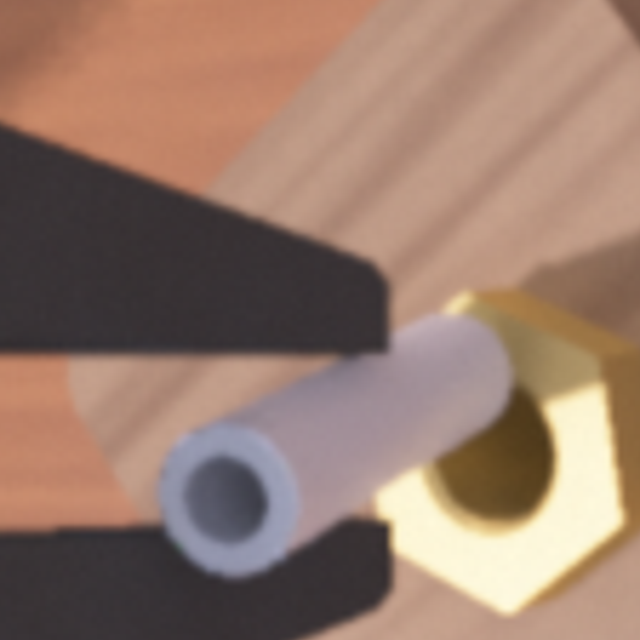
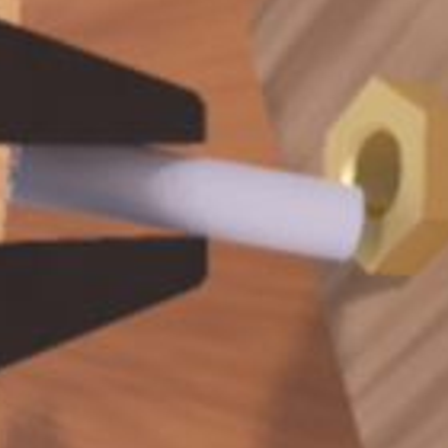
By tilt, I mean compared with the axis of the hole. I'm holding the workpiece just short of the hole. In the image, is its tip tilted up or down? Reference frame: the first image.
Up
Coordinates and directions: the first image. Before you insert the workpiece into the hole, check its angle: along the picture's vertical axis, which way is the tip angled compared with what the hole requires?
Up
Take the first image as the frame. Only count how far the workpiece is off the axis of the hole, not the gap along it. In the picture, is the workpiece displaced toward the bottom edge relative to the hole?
No
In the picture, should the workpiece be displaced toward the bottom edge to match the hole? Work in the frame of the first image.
Yes
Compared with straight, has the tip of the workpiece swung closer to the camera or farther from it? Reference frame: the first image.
farther
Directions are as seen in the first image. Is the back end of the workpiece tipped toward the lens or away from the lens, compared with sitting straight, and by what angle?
Toward the lens, 14°
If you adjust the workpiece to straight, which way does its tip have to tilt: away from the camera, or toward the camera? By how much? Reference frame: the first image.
Toward the camera, 14 degrees
